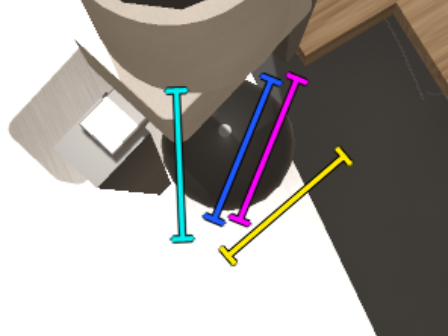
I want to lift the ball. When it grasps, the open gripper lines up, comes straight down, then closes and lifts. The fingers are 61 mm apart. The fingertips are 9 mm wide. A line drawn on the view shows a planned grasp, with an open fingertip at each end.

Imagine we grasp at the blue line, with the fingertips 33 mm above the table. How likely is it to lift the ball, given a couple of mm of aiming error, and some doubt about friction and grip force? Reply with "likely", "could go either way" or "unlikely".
likely
